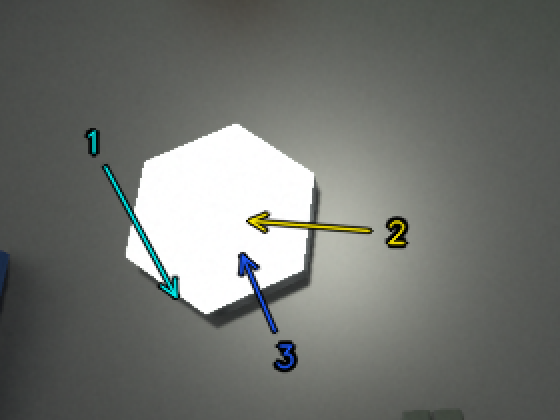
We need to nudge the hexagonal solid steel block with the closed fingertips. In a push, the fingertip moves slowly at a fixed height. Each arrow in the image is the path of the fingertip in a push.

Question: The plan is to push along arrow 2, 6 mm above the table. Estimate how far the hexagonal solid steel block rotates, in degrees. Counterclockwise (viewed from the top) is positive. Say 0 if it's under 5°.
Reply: 0
